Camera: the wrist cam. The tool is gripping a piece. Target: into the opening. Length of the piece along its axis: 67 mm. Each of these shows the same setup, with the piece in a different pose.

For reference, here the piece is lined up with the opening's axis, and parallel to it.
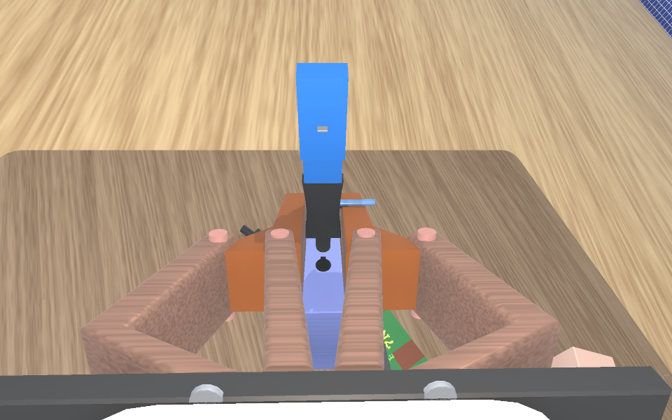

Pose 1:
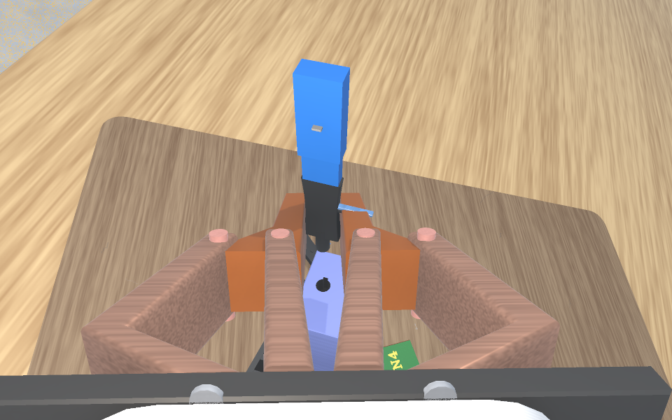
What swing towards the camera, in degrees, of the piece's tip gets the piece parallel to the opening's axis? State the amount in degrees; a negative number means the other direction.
-0.1
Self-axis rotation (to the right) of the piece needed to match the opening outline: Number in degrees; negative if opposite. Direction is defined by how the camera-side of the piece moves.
0.0
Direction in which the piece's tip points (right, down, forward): [-0.02, 0.64, 0.76]

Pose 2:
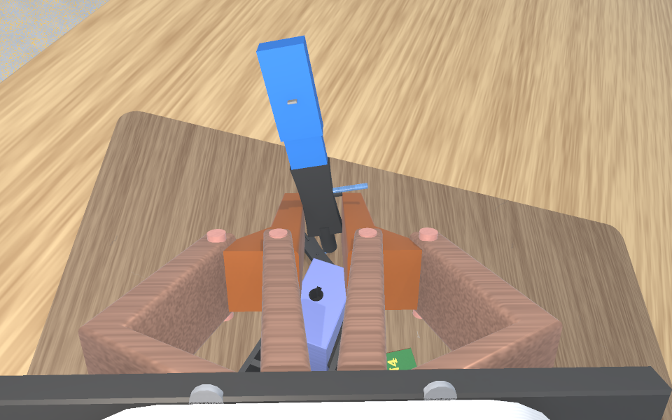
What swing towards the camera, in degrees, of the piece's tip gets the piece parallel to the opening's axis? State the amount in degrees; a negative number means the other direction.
-14.1
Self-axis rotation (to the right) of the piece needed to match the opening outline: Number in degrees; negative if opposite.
-21.7
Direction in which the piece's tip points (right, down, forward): [0.17, 0.79, 0.59]

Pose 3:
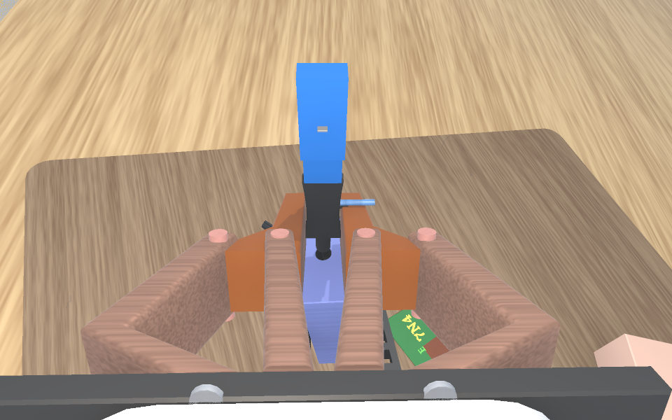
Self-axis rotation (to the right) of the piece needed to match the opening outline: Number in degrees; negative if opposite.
-1.5
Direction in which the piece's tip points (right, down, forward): [-0.02, 0.64, 0.77]

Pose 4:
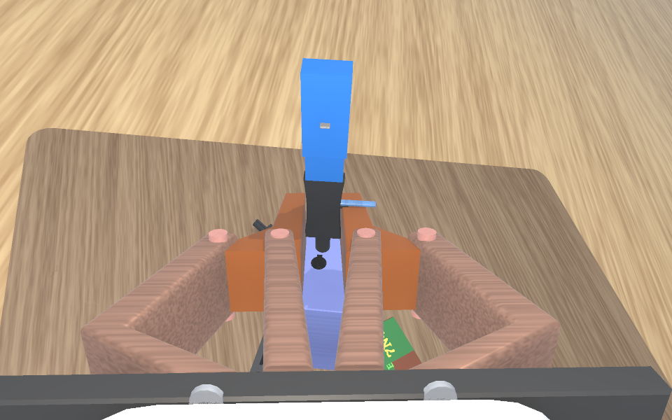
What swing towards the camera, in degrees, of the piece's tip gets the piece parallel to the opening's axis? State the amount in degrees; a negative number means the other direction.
-0.7
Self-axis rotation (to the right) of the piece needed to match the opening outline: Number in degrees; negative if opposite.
-2.6
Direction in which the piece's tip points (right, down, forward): [-0.04, 0.66, 0.75]

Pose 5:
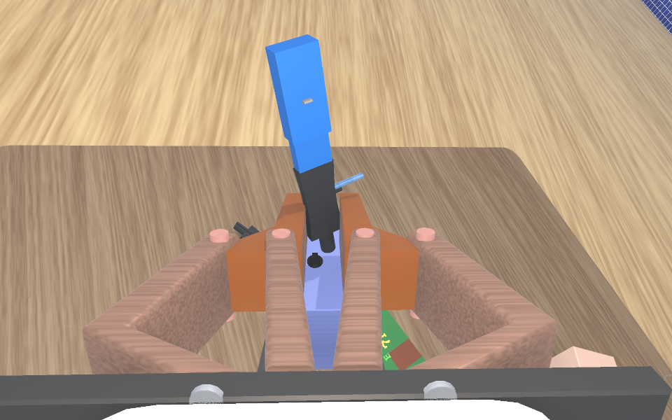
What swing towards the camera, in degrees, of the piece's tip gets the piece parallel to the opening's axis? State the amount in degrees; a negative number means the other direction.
-12.1
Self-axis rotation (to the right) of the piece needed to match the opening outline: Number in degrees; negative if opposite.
-27.9
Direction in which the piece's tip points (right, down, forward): [0.12, 0.78, 0.61]

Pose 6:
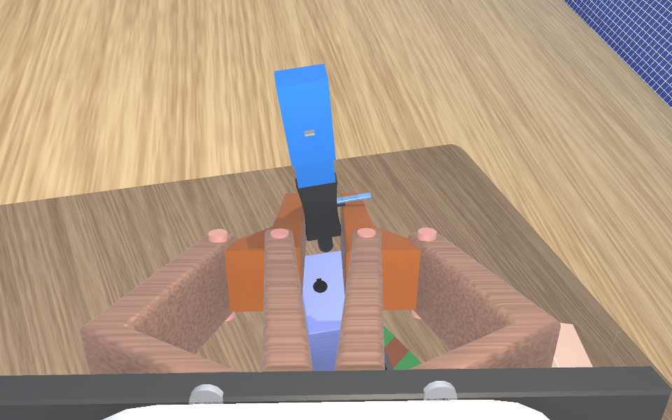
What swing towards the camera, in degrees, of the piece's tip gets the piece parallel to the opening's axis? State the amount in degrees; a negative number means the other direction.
1.3
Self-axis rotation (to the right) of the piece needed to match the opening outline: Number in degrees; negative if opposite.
1.8
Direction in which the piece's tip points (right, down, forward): [0.07, 0.62, 0.78]

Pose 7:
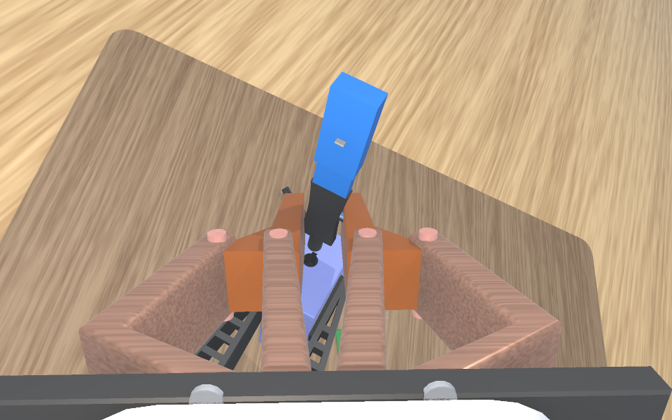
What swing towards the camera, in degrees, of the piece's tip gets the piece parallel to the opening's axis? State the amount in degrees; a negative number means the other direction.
-0.1
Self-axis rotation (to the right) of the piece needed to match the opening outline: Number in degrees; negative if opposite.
0.0
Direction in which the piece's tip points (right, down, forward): [-0.18, 0.57, 0.80]
